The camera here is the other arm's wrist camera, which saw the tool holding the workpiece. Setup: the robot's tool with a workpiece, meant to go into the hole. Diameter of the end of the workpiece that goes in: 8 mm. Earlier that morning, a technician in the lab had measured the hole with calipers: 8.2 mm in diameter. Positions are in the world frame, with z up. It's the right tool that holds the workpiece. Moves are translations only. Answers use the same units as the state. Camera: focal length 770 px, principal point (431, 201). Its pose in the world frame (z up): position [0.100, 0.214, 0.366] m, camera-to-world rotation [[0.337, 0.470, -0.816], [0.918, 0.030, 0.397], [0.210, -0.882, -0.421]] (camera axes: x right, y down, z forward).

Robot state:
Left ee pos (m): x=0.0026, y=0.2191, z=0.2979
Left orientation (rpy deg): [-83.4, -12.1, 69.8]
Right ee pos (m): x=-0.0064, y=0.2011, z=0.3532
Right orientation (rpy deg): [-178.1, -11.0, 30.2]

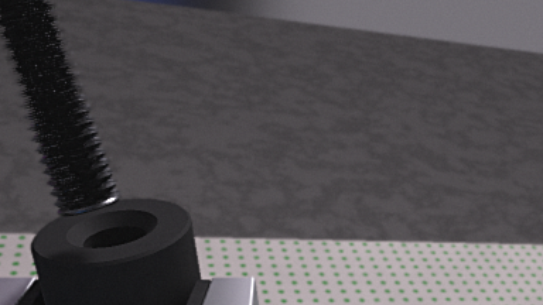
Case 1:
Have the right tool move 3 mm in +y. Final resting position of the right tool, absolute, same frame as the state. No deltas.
x=-0.0064, y=0.2041, z=0.3532
